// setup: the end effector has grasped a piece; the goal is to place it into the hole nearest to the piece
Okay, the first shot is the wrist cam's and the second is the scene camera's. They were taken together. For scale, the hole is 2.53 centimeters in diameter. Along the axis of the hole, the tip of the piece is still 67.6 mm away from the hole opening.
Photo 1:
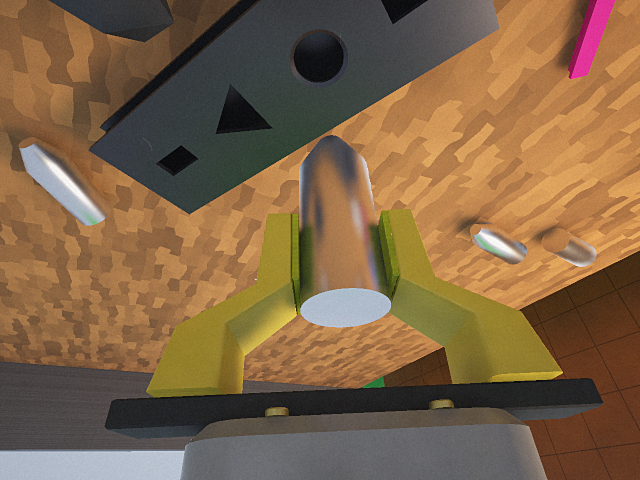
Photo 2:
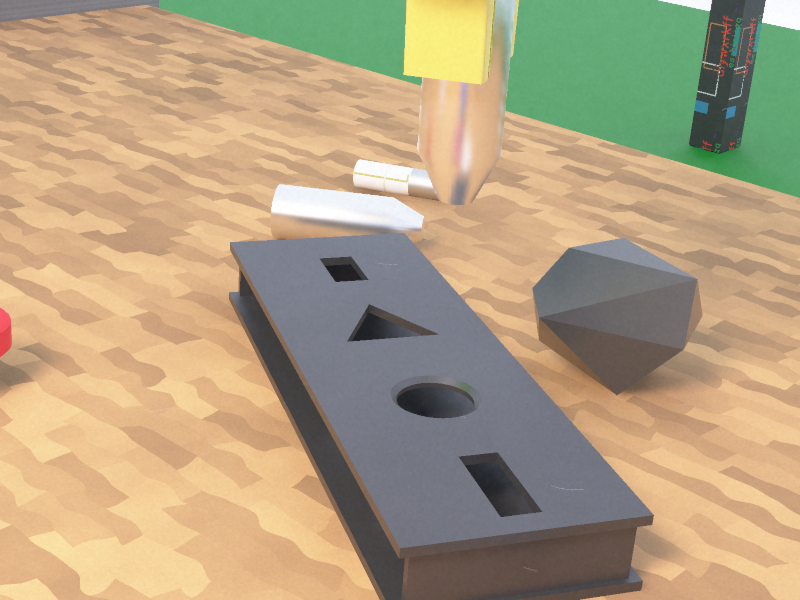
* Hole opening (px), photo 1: (318, 60)
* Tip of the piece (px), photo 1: (330, 146)
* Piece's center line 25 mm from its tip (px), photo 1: (335, 194)
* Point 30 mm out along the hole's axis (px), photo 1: (322, 94)
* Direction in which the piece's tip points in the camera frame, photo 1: [-0.04, -0.81, 0.58]
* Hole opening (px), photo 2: (435, 396)
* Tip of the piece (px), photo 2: (455, 199)
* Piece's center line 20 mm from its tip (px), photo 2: (460, 134)
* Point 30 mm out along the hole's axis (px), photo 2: (443, 311)
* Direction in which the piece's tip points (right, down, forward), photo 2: [-0.06, 0.92, 0.38]
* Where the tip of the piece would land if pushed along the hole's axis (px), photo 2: (437, 398)
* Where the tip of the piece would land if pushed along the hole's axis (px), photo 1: (320, 58)

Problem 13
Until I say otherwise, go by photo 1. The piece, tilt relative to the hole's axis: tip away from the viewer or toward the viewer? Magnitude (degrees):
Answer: 1° toward

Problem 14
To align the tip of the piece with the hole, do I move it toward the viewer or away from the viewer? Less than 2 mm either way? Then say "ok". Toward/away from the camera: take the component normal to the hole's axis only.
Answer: ok

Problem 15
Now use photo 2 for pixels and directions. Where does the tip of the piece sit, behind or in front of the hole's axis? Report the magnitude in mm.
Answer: 1.2 mm in front
